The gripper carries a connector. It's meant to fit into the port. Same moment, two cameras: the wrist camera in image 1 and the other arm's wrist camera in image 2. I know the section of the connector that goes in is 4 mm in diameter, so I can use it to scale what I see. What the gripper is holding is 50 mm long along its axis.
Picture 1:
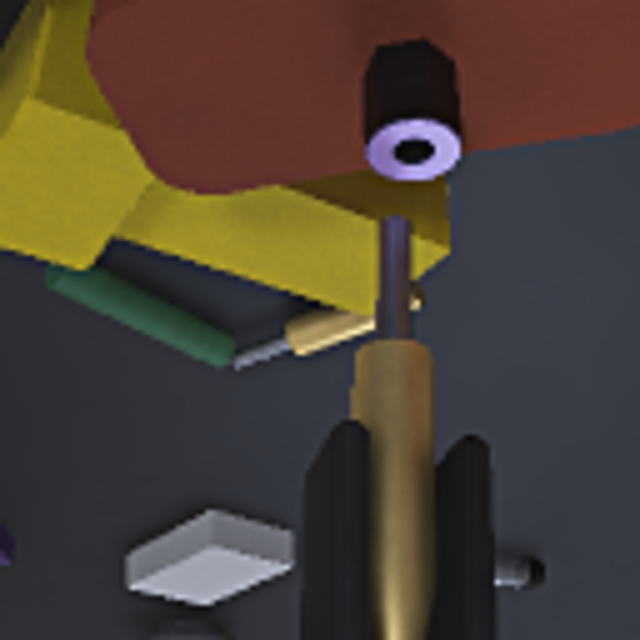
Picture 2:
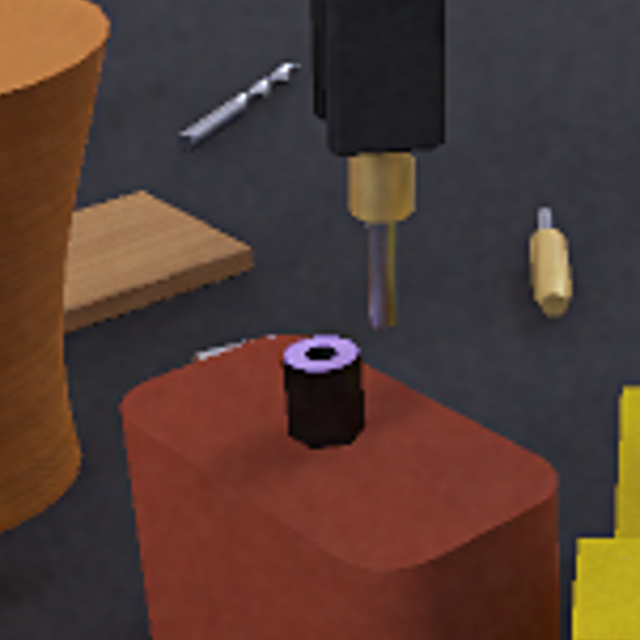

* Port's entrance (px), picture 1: (413, 151)
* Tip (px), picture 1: (395, 222)
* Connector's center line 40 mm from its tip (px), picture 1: (394, 552)
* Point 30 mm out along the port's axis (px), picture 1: (430, 390)
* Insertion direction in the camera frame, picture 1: [-0.10, -0.90, 0.43]
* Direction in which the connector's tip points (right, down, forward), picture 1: [-0.04, -0.90, 0.42]
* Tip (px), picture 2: (384, 324)
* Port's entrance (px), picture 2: (321, 353)
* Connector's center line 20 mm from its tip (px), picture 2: (381, 196)
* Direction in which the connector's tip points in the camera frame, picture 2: [-0.02, 0.89, 0.46]
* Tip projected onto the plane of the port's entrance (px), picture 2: (385, 343)
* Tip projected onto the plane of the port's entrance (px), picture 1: (393, 201)
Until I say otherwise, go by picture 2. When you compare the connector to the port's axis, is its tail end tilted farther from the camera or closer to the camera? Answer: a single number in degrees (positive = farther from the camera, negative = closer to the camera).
-2.4
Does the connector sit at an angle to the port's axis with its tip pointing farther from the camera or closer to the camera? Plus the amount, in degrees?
Farther, 2.4°
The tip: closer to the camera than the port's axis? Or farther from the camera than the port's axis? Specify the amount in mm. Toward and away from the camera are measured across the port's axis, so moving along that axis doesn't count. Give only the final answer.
Farther, 1.7 mm
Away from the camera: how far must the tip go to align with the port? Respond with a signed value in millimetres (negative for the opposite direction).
-1.7
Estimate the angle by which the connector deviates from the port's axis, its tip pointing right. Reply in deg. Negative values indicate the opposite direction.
-2.0
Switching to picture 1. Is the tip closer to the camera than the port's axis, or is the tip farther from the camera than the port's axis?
Farther
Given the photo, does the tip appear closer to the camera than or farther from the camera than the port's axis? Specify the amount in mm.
Farther, 8.9 mm
